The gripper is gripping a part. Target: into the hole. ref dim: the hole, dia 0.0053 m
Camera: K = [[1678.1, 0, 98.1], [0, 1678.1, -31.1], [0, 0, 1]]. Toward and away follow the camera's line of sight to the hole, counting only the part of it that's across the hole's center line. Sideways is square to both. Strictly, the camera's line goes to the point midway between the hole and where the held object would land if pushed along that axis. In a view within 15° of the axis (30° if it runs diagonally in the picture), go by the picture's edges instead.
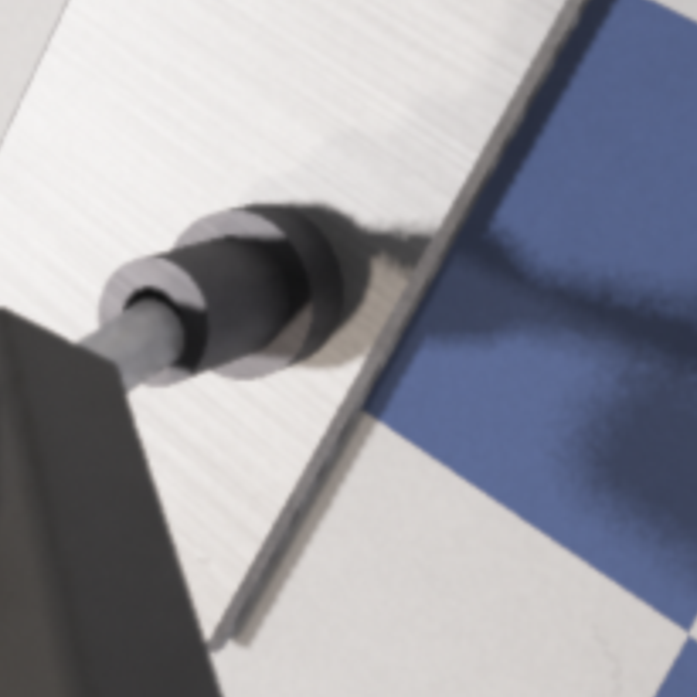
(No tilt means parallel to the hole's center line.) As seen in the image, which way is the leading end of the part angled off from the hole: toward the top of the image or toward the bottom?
top
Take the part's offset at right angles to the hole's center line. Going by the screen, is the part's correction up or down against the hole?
The correction is up on the screen.
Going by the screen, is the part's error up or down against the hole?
The error is down on the screen.
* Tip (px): [155, 332]
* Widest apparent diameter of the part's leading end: 69 px
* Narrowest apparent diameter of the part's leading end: 56 px
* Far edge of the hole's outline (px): [123, 331]
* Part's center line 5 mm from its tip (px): [122, 354]
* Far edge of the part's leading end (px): [129, 341]
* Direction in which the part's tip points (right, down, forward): [0.51, -0.13, 0.85]
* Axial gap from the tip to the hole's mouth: 0 mm
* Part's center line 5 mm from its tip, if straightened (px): [119, 344]
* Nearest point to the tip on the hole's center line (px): [148, 323]
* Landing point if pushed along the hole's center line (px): [159, 331]
